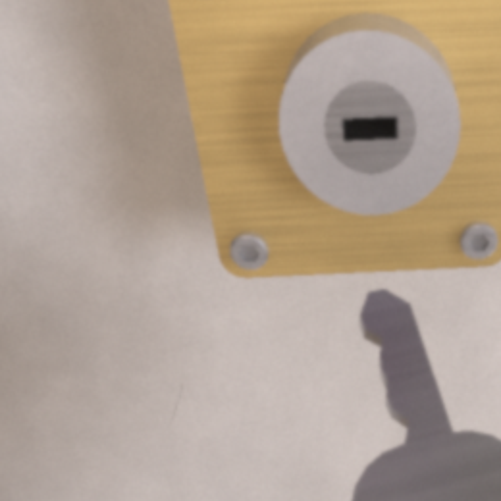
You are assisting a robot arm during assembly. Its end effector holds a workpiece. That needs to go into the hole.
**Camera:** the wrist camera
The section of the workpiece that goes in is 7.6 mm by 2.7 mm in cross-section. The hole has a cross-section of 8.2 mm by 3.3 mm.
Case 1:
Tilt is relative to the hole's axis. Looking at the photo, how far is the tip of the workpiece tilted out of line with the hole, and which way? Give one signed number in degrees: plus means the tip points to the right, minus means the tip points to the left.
-16°

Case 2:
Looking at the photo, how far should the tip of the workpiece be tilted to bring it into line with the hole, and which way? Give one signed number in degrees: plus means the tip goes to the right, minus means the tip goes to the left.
16°

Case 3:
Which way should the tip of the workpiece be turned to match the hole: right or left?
Right

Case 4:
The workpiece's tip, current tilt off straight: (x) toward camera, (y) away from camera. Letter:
x

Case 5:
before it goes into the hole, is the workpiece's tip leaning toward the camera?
yes

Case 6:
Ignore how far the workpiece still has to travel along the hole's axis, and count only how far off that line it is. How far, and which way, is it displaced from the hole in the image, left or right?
0.6 mm right

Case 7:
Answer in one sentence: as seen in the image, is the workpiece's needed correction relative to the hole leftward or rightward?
Its needed correction is leftward.

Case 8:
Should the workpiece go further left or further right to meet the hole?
left

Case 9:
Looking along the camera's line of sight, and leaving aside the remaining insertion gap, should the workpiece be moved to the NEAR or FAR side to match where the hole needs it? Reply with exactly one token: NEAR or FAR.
NEAR

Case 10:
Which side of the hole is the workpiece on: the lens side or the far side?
the far side
